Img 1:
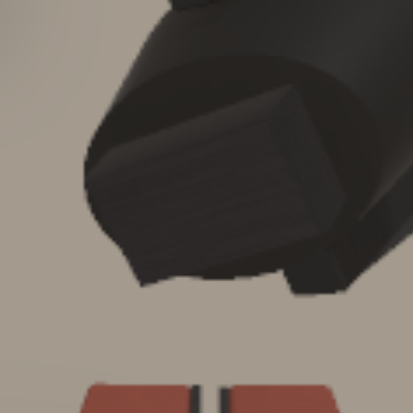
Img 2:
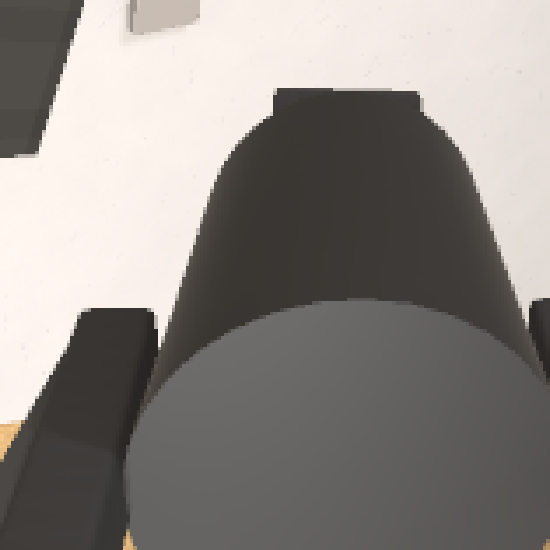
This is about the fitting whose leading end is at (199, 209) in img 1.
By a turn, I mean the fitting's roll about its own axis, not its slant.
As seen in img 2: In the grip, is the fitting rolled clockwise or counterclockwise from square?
Clockwise
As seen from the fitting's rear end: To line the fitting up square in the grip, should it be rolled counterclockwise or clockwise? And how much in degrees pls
3° counterclockwise
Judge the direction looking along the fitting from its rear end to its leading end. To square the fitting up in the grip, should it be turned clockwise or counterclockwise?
Counterclockwise
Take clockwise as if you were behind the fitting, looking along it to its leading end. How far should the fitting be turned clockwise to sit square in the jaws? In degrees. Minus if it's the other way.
-3
